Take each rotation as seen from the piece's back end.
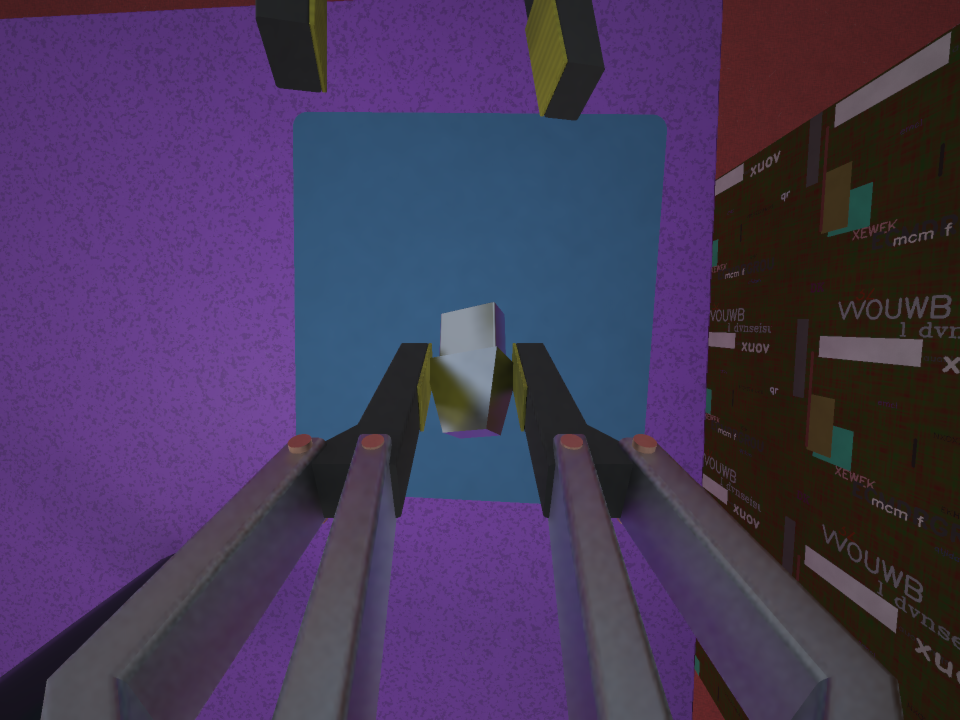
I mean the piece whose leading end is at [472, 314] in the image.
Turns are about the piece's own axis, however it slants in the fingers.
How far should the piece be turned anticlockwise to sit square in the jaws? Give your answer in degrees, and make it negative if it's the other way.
-25
